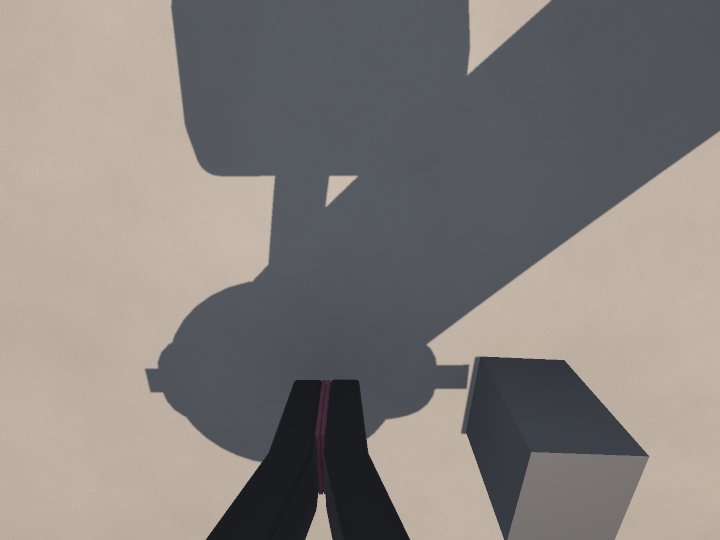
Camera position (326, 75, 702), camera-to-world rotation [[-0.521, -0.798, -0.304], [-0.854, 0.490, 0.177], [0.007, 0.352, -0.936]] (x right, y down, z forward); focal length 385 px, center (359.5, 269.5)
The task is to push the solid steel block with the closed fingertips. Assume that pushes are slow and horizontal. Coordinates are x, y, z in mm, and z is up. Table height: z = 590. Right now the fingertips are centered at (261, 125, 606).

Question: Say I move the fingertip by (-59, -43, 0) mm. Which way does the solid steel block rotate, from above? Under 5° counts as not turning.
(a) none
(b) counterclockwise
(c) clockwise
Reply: b
